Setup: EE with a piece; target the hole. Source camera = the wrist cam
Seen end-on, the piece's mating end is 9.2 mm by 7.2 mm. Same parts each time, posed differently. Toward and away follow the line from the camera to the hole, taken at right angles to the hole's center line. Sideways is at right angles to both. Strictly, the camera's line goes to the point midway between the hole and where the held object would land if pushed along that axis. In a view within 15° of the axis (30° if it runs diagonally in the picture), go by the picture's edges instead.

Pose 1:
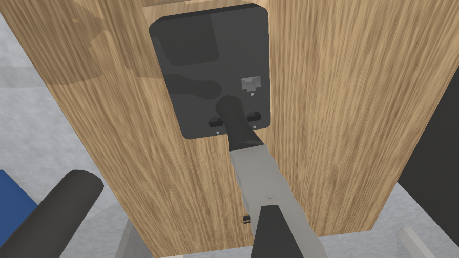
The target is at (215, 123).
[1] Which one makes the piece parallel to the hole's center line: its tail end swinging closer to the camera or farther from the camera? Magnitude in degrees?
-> Farther, 0.5°
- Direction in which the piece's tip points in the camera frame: [-0.21, -0.54, 0.82]
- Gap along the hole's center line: 14 mm

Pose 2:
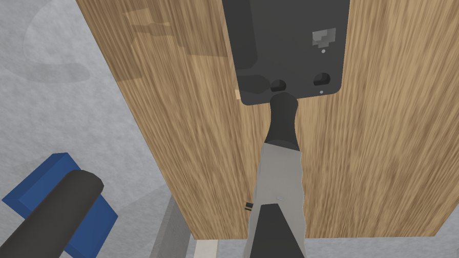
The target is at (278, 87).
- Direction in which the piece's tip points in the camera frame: [0.23, -0.56, 0.80]
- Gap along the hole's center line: 17 mm
